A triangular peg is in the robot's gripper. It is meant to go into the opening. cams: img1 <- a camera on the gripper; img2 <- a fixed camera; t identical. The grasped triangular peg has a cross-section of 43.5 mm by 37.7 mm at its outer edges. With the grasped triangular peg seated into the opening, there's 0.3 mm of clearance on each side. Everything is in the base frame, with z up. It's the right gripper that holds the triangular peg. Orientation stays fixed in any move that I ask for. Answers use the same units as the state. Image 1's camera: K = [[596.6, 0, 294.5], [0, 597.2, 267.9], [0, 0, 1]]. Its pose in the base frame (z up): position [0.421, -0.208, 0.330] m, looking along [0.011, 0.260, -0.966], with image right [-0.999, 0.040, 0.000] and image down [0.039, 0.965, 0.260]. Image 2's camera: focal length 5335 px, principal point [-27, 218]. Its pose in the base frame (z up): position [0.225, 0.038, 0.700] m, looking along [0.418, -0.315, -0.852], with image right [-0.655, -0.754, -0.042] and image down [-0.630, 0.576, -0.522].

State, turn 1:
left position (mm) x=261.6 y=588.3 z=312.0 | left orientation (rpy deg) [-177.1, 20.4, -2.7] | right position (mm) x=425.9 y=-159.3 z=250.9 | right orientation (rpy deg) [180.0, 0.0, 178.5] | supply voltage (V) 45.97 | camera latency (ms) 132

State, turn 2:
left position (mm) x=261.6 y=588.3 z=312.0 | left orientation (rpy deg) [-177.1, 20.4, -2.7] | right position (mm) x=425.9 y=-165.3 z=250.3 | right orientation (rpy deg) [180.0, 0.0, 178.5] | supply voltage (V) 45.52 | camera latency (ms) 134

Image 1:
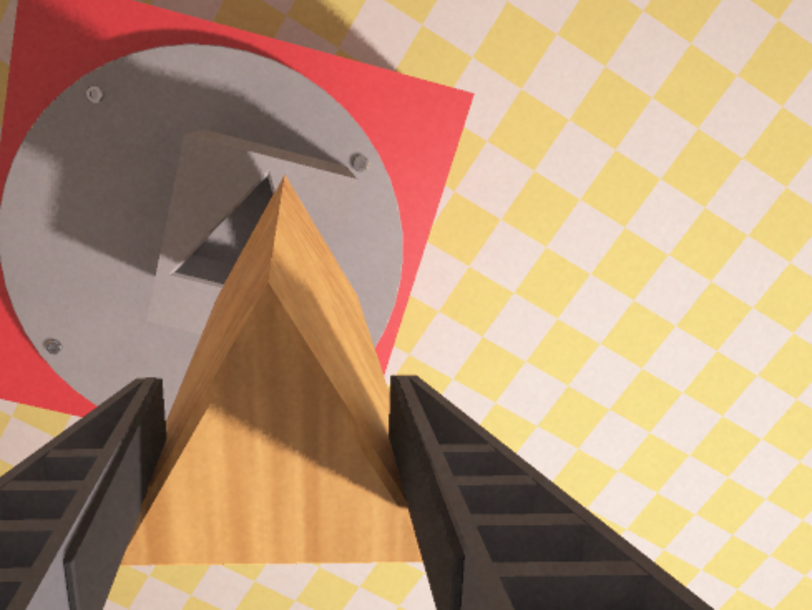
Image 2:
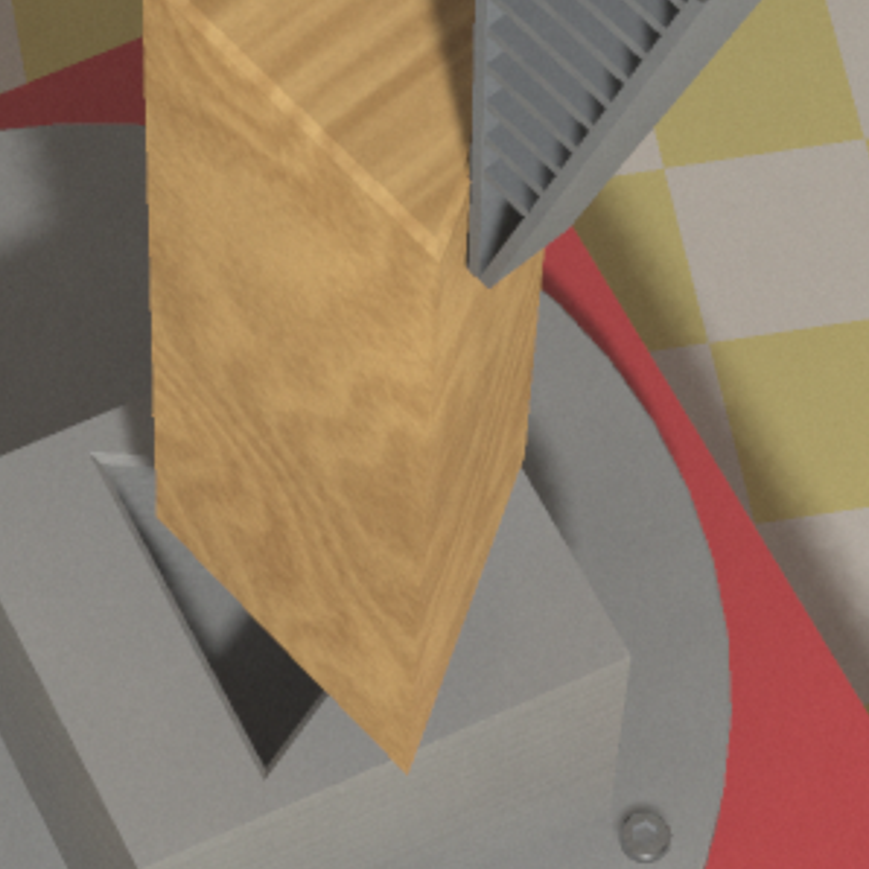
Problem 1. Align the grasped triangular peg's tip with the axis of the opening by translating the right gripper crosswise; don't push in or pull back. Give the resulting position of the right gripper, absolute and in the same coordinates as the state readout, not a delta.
x=438.4 y=-164.1 z=250.3
